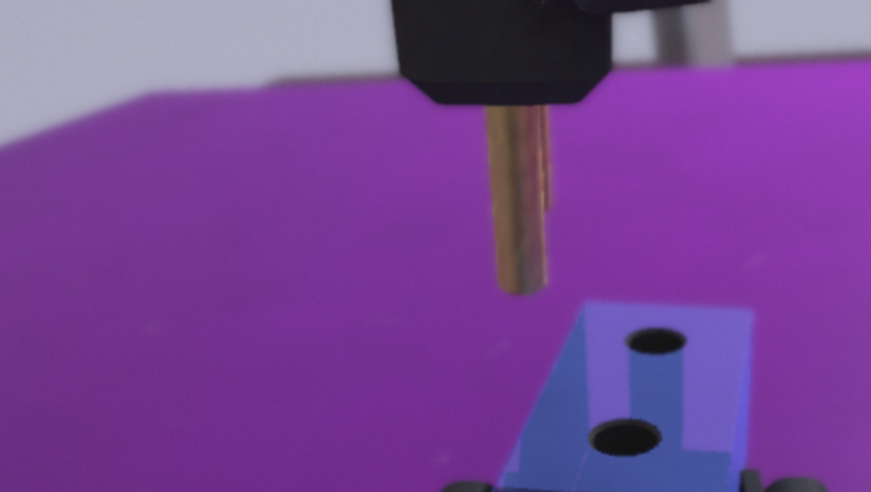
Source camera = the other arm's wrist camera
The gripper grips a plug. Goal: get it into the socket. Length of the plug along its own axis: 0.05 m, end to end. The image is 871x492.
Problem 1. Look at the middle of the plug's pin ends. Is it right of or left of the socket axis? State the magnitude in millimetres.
left, 10.2 mm
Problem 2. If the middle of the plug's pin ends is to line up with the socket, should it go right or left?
right
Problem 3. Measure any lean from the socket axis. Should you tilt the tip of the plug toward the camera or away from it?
toward
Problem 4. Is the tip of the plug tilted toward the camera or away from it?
away
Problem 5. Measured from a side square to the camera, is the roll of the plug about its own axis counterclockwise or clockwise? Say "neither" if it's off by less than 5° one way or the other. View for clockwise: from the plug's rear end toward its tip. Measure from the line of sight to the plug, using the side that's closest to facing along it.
neither
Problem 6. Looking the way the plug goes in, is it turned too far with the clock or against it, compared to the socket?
Against it
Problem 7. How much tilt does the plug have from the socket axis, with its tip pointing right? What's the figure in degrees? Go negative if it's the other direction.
-1
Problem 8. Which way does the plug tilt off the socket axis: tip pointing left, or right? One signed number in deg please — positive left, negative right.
1
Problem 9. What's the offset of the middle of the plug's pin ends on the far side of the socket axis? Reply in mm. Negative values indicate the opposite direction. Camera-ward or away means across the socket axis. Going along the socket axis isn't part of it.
10.6
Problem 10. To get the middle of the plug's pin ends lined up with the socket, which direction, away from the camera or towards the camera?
towards
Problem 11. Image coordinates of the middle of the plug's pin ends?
(527, 246)
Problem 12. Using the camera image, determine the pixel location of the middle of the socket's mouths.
(641, 384)
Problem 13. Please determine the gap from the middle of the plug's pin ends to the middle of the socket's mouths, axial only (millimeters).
10.0 mm
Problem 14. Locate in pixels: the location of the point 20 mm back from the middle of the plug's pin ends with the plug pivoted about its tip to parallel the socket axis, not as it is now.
(510, 24)
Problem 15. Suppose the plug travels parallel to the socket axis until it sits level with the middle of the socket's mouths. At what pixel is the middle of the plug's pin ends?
(534, 340)
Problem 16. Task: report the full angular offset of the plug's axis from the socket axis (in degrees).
2°
